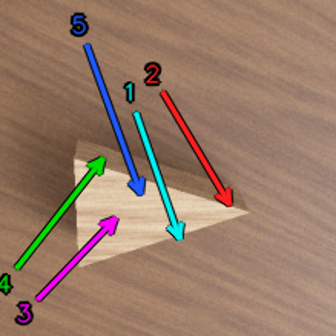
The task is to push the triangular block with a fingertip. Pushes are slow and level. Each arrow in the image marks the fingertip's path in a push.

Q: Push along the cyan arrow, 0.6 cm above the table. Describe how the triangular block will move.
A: It slides, and turns clockwise by about 25° (seen from above).
